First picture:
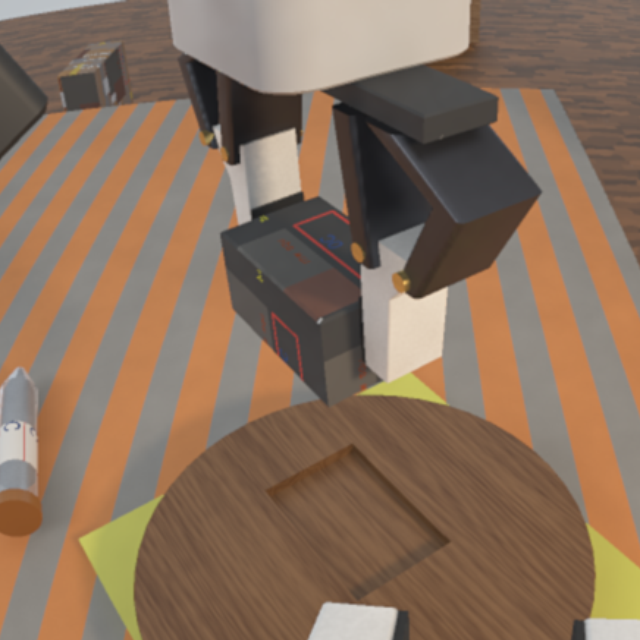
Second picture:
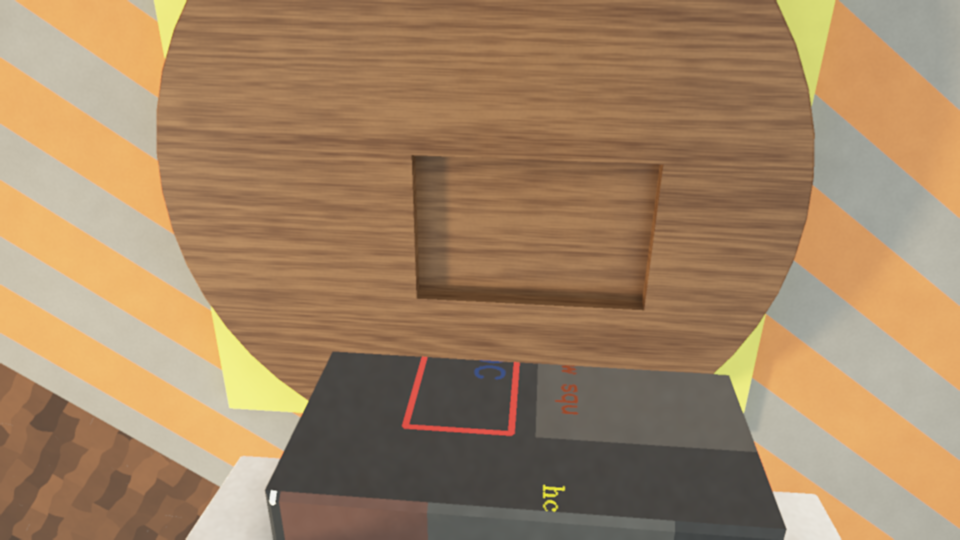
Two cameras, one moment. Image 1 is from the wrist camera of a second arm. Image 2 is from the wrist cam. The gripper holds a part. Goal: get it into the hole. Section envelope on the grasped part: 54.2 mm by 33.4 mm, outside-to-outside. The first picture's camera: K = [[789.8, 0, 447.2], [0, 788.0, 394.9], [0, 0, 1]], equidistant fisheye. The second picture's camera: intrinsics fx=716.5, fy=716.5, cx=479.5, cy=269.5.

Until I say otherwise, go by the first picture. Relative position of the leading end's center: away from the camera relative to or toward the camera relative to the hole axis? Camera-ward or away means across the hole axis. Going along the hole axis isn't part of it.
toward
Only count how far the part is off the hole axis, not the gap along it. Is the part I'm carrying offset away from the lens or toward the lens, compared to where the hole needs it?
It's offset toward the lens.
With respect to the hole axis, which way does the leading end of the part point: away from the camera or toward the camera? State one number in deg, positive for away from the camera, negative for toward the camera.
0
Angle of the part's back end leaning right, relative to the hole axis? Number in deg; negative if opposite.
0
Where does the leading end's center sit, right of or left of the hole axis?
left
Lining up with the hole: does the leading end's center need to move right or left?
right
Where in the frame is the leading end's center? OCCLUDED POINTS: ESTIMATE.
(326, 333)
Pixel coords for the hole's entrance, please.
(354, 515)
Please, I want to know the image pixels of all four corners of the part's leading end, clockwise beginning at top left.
(235, 310), (324, 273), (426, 357), (329, 406)
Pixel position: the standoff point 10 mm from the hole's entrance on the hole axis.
(352, 498)
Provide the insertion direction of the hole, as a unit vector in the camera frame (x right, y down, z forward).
[-0.02, 0.73, 0.68]
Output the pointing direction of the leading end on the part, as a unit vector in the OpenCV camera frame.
[-0.03, 0.73, 0.68]
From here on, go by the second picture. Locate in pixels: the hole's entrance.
(532, 235)
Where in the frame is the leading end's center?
(522, 453)
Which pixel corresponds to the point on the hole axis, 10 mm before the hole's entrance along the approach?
(531, 252)
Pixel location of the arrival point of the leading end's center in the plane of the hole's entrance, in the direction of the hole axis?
(533, 223)
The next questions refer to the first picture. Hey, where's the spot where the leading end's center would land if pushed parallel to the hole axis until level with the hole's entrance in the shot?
(346, 520)
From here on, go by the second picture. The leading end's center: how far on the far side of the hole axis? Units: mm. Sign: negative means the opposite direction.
-3.4
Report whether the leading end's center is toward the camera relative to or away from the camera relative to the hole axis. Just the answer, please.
toward
